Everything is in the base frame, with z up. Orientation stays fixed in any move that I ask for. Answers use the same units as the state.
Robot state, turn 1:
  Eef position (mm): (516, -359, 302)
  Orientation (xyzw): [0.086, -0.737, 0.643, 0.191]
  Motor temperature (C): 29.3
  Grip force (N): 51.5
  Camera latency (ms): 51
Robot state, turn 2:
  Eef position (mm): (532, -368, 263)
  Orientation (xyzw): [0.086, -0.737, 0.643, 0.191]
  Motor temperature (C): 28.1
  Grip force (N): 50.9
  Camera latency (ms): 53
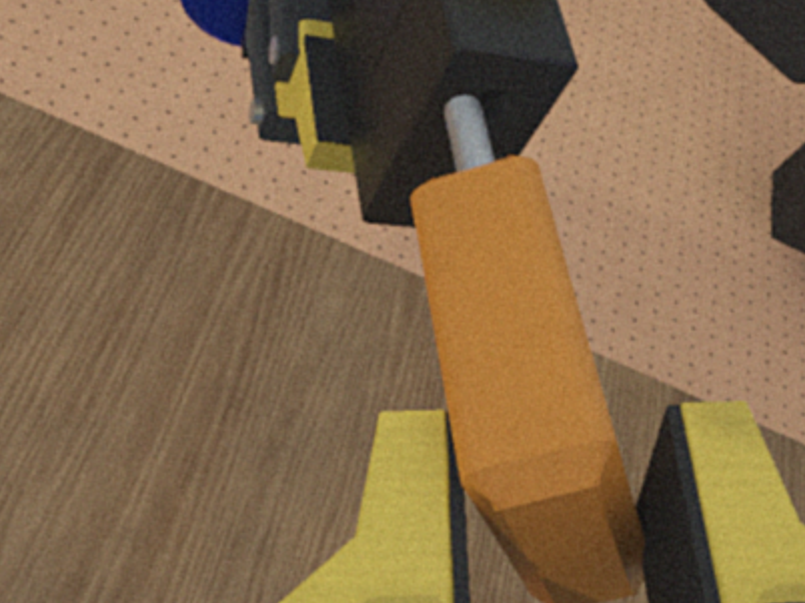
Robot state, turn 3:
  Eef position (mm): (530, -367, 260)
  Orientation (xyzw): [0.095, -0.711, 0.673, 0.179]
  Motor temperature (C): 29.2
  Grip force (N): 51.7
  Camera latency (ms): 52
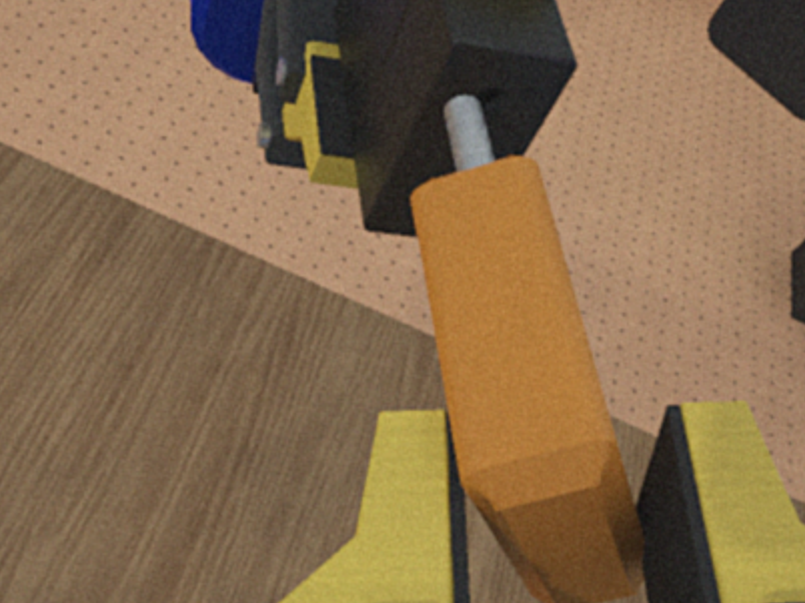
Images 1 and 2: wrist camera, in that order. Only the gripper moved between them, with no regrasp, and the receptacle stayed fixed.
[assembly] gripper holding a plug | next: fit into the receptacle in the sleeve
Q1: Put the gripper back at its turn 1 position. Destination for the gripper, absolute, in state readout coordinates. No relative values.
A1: (516, -359, 302)
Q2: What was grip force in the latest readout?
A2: 51.7 N
